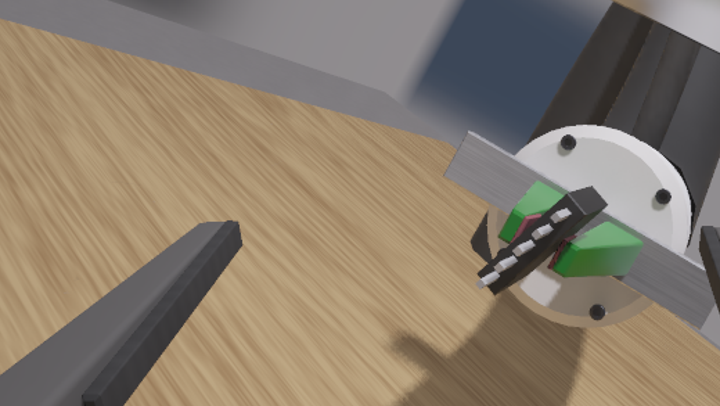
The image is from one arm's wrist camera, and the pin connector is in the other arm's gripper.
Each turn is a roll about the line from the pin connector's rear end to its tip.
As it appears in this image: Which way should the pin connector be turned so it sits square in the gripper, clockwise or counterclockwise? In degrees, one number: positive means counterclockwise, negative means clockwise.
19
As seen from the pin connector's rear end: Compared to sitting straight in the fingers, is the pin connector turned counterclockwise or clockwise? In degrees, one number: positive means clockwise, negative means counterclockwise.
-19
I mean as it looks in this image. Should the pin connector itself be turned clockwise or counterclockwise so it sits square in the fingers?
counterclockwise
